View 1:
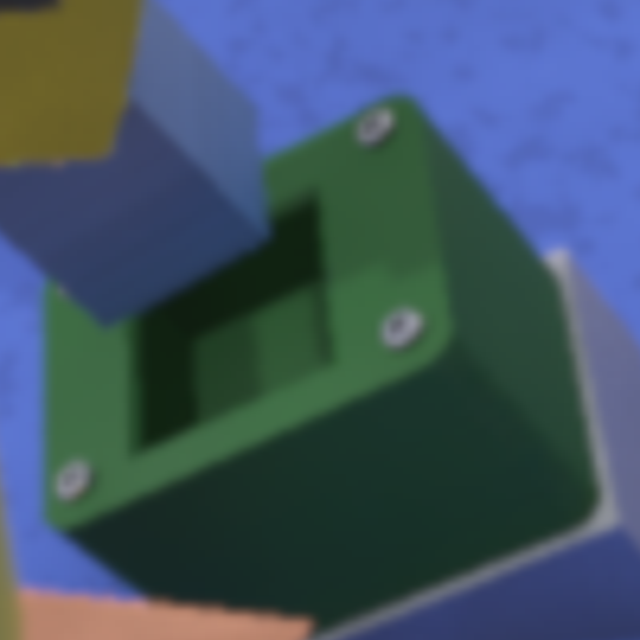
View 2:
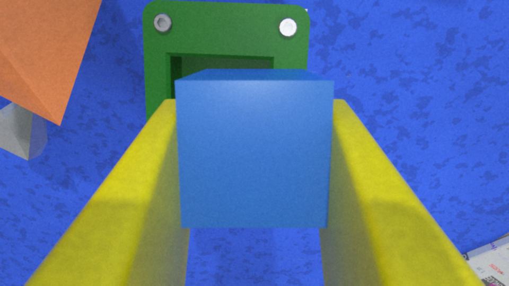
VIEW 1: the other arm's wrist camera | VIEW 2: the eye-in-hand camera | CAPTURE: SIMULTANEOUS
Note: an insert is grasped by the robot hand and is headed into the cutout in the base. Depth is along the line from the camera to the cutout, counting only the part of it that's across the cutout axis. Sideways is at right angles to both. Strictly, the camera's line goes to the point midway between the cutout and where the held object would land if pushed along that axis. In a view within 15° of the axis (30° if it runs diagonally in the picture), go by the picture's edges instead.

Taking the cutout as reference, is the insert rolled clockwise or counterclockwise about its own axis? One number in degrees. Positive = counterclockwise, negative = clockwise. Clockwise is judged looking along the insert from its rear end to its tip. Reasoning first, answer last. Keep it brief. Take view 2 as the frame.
Across its tip, its midline runs from (207, 116) to (301, 116)
Matched to the cutout, that would run from (207, 114) to (301, 118)
So it's rolled about 2° counterclockwise
Final answer: 2

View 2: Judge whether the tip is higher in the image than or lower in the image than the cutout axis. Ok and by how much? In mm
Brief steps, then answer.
Tip at (254, 116), cutout at (218, 108)
Gap along the axis ≈ 8.2 mm
Pushed straight in, it lands at (256, 110)
Its miss has a component of 1.4 px down in the image
Scale that way ≈ 3.68 px/mm
Offset = 1.4 / 3.68 = 0.4 mm
Final answer: Lower, 0.4 mm

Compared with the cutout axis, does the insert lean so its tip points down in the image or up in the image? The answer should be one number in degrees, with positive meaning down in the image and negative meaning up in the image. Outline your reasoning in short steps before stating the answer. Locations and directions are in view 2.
Tip at (254, 116)
30 mm back along its center line: (254, 144)
If it were straight, that would be at (243, 151)
The difference has a component of 6.7 px up in the image
At about 5.54 px/mm, that's 6.7 / 5.54 = 1.2 mm
Its rear end leans asin(1.2 / 30) = 2° that way, so its tip points down in the image
Final answer: 2

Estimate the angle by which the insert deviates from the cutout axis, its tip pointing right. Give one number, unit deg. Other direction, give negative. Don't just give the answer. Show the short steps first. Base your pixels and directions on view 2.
Tip at (254, 116)
30 mm back along its center line: (254, 144)
If it were straight, that would be at (243, 151)
The difference has a component of 11.1 px right
At about 5.76 px/mm, that's 11.1 / 5.76 = 1.9 mm
Its rear end leans asin(1.9 / 30) = 4° that way, so its tip points left
Final answer: -4
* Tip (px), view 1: (182, 217)
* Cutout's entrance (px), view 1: (225, 319)
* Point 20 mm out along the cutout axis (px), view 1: (124, 221)
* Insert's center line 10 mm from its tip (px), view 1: (129, 164)
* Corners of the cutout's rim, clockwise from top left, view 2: (169, 56), (270, 60), (265, 157), (171, 152)
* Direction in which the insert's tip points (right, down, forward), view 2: [0.00, -0.23, 0.97]
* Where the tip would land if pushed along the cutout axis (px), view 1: (221, 256)

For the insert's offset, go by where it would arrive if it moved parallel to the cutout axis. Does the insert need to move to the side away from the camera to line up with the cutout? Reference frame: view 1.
No

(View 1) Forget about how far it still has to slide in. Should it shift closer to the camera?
Yes

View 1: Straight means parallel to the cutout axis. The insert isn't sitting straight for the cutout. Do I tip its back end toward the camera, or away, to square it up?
Toward

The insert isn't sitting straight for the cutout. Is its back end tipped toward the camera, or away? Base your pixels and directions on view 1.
Away
